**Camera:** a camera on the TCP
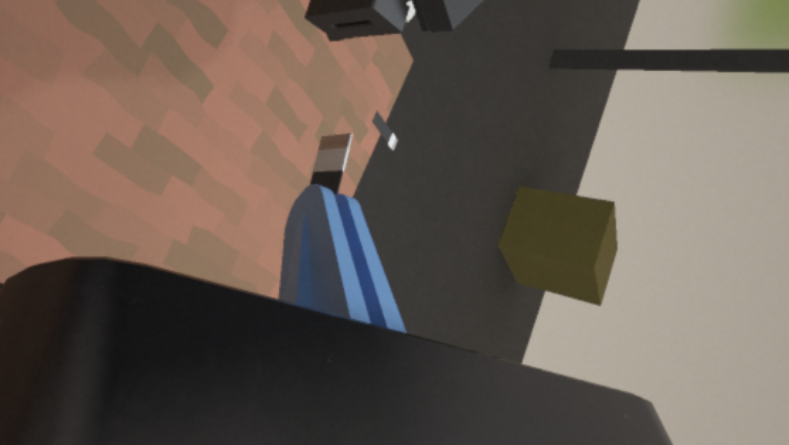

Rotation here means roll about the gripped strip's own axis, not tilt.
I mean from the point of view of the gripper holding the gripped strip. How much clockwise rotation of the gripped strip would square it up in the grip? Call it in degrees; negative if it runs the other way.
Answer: -24

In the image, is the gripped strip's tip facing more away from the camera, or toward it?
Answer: away

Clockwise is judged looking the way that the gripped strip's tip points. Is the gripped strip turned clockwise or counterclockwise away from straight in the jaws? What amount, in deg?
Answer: clockwise, 24°

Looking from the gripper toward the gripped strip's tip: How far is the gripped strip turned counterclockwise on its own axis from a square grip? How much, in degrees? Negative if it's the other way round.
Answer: -24
